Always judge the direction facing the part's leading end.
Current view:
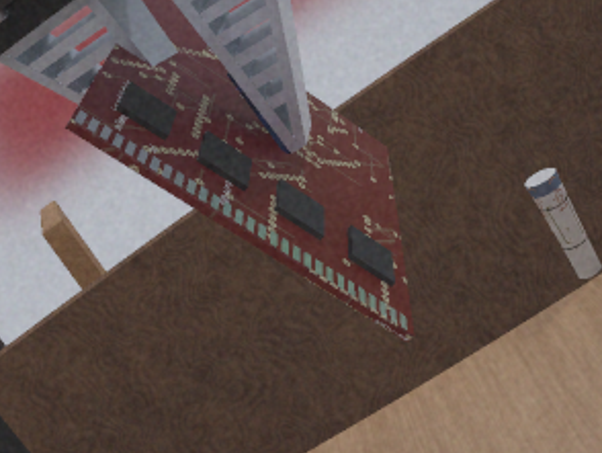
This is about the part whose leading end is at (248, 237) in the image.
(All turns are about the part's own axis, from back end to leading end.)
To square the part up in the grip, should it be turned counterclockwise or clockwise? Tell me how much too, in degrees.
Clockwise, 20.2°
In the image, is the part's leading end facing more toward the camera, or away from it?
Toward
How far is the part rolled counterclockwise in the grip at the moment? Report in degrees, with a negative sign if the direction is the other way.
20.2
